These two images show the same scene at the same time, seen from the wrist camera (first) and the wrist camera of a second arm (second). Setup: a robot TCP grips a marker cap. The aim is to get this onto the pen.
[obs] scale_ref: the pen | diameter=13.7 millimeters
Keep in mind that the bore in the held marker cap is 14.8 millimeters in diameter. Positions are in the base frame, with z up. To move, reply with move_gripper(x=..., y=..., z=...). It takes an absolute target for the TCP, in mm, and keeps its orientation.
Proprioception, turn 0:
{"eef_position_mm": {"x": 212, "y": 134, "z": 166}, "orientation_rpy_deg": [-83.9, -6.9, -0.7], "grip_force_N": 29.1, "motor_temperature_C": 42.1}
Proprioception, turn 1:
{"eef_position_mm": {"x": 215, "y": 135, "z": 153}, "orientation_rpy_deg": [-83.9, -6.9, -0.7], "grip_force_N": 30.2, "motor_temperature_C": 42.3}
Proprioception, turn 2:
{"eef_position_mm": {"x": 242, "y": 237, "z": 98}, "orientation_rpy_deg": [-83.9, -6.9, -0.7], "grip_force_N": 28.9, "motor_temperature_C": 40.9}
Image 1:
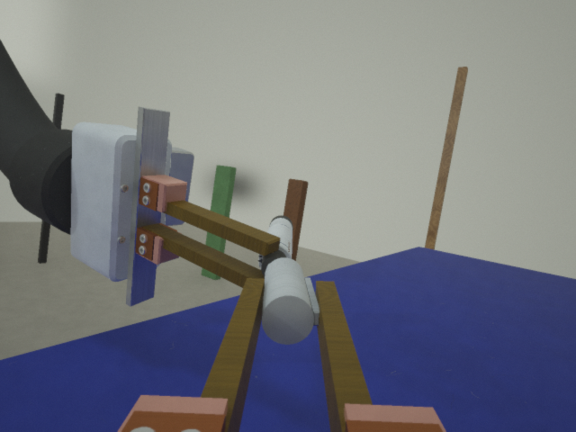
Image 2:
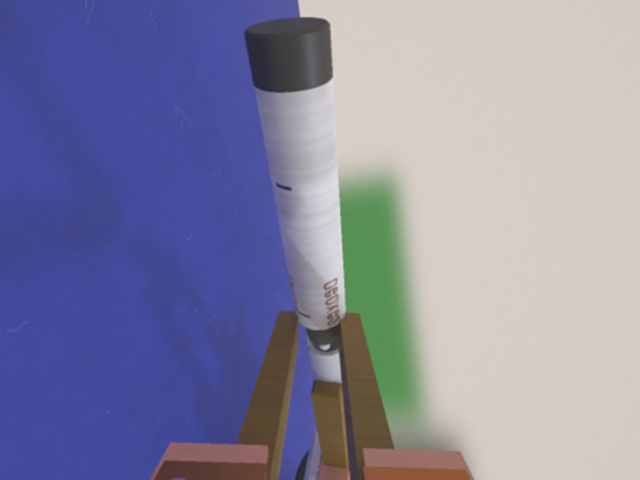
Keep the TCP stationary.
move_gripper(x=242, y=237, z=98)
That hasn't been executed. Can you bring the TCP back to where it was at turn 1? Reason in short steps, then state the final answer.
Now at {"x": 242, "y": 237, "z": 98}
Move by {"x": -27, "y": -102, "z": 55}
x: 242 - 27 = 215
y: 237 - 102 = 135
z: 98 + 55 = 153
=> move_gripper(x=215, y=135, z=153)
